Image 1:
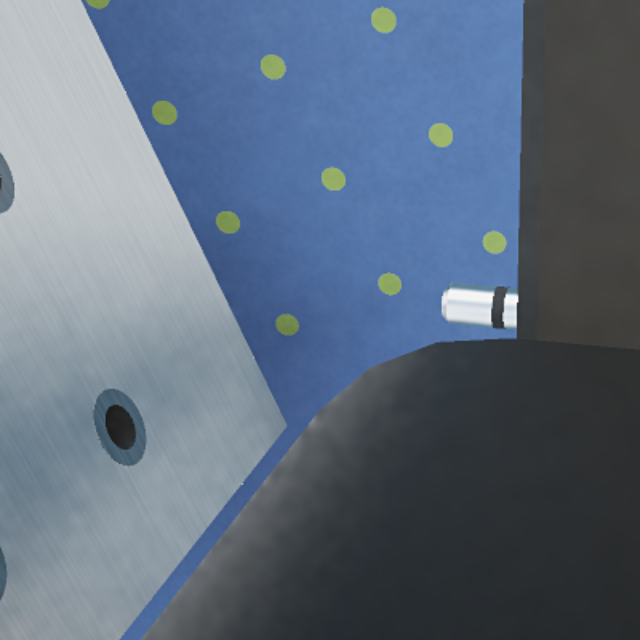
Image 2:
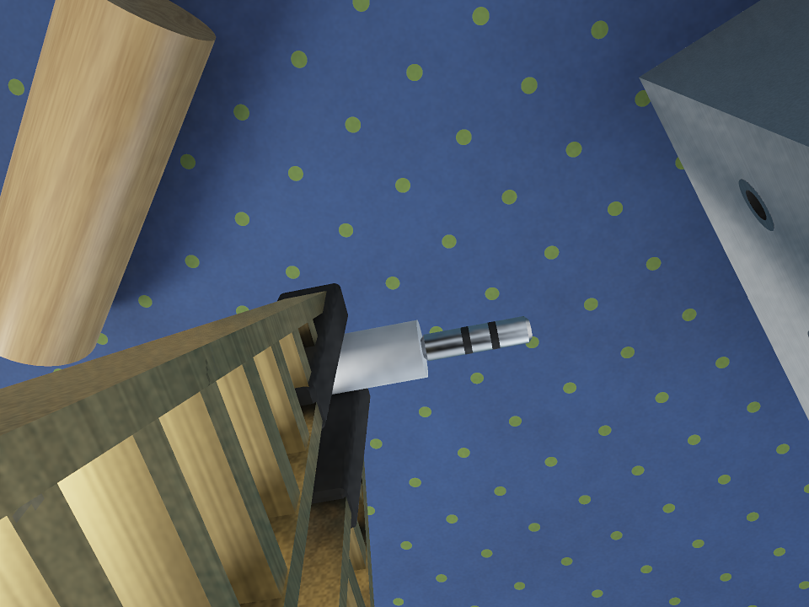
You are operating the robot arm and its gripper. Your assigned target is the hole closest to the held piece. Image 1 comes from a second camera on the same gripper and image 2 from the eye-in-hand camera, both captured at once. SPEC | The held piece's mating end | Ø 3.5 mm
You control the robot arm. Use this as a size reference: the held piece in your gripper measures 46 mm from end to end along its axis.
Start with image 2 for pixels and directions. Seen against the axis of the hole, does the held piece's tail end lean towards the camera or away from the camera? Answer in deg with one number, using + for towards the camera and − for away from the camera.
12

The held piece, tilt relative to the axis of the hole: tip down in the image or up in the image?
Down

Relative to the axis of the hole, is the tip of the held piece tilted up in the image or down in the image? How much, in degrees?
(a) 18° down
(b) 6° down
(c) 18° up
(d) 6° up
a

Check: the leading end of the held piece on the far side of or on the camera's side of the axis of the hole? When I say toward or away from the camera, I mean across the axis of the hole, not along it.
Far side

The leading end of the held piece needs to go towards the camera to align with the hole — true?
Yes
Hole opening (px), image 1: [120, 427]
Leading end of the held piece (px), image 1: [445, 302]
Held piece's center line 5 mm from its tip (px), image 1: [505, 308]
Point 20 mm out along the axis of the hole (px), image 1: [343, 362]
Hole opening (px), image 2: [756, 204]
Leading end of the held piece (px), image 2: [530, 328]
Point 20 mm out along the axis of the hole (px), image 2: [592, 294]
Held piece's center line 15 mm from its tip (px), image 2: [414, 349]
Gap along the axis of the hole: 28.8 mm
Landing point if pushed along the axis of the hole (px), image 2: [749, 208]
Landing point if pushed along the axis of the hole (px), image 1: [127, 395]
